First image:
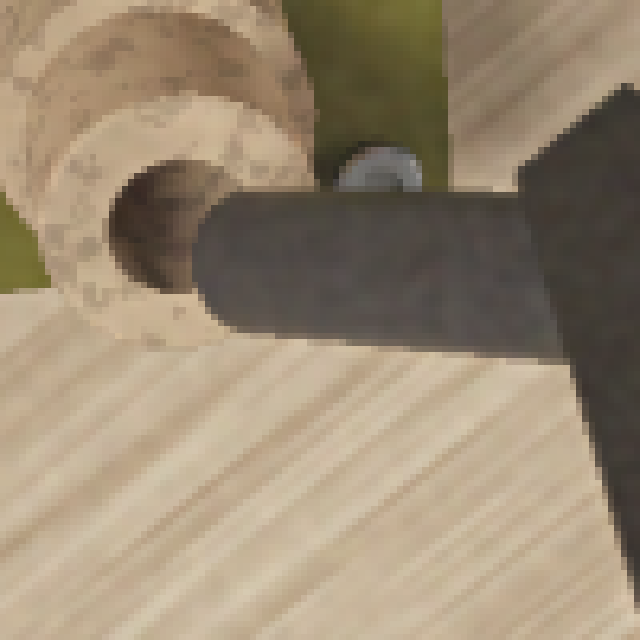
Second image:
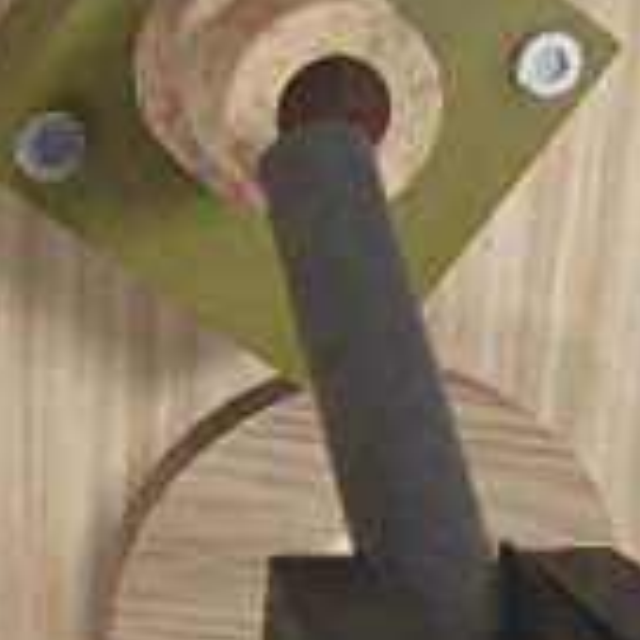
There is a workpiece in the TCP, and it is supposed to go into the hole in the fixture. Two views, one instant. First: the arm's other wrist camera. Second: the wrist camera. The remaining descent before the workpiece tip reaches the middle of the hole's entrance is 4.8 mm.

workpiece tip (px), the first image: [254, 261]
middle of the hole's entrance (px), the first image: [180, 227]
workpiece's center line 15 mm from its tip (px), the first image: [400, 269]
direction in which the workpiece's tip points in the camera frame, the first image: [-0.46, 0.02, 0.89]
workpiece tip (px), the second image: [315, 161]
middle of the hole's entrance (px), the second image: [333, 113]
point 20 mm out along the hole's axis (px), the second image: [414, 163]
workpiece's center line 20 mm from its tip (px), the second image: [370, 361]
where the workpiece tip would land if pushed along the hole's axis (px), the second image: [298, 149]
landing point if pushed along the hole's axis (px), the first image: [243, 226]
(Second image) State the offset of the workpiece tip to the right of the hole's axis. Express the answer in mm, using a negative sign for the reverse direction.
-3
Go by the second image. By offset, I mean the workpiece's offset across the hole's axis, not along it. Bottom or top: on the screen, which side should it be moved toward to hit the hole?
top
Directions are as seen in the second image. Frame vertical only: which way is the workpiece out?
Toward the bottom
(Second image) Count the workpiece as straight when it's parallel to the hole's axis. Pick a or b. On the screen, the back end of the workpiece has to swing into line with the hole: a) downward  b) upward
b
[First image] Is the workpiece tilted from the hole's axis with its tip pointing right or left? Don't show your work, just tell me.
left
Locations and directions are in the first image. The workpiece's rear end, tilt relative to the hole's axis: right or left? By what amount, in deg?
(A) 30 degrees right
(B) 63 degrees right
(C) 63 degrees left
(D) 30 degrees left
A
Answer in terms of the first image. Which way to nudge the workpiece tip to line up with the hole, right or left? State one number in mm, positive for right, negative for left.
-4
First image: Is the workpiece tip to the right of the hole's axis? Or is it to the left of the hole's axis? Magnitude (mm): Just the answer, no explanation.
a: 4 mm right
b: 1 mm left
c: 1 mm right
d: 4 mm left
a
